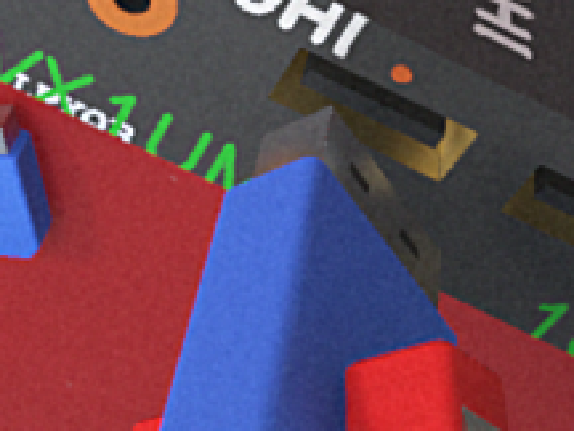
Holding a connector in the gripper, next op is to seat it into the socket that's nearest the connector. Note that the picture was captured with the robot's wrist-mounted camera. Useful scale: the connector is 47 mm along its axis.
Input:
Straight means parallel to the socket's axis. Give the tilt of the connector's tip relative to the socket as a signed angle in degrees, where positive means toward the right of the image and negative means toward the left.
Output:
-2°
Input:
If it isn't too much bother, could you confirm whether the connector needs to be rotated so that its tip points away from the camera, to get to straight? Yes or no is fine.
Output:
No
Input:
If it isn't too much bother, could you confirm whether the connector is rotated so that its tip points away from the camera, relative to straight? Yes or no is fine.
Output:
Yes
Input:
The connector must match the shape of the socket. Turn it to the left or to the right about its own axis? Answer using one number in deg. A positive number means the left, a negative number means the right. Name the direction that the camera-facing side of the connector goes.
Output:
31
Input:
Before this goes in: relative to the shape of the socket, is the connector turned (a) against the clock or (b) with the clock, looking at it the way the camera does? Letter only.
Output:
b
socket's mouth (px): [371, 115]
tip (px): [353, 192]
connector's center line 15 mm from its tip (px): [336, 317]
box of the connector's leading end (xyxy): [263, 103, 441, 275]
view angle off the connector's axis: 43°
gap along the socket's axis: 1.0 cm
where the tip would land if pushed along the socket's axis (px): [367, 120]
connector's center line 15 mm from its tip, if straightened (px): [328, 327]
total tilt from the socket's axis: 6°
